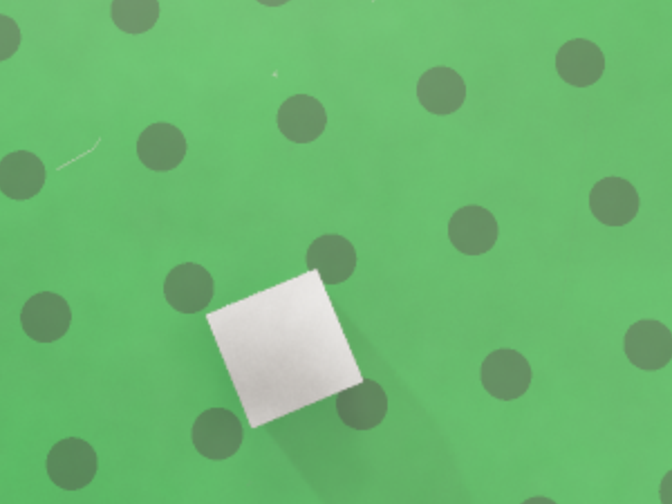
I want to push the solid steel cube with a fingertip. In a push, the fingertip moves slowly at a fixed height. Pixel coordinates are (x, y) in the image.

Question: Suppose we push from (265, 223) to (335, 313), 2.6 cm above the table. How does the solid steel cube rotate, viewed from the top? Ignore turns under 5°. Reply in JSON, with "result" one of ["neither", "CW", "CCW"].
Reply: {"result": "CW"}
